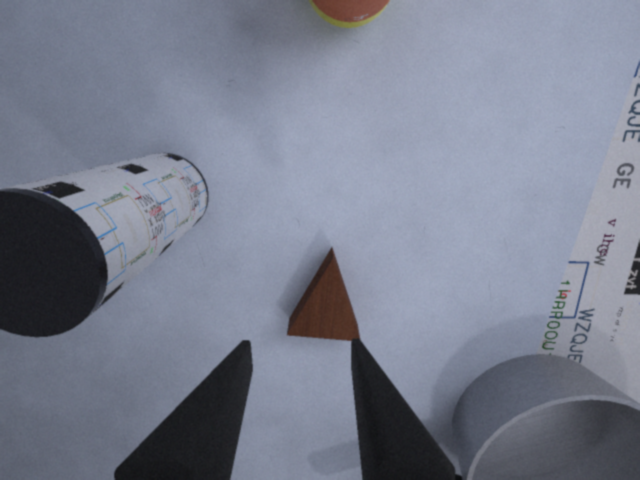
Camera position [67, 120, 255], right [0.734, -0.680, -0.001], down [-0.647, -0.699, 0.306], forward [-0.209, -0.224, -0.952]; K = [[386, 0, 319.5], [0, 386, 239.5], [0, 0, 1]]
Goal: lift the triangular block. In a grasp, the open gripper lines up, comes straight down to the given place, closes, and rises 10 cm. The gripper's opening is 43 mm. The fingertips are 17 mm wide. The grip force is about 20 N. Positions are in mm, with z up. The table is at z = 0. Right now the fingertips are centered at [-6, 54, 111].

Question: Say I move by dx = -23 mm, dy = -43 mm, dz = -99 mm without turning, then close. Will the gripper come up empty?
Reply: Yes

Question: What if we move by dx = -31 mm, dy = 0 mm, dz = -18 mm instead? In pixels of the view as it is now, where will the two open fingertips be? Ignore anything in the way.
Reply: [215, 370] and [301, 369]

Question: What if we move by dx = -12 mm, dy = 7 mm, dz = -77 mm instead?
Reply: [250, 286] and [319, 285]

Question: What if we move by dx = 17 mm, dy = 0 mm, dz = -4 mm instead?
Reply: [280, 328] and [379, 326]

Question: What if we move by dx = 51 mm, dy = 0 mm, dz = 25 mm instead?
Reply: [343, 311] and [467, 309]

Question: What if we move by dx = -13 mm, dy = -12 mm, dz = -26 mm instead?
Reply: [260, 355] and [344, 353]

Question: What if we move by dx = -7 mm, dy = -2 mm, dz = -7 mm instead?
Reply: [246, 357] and [340, 356]
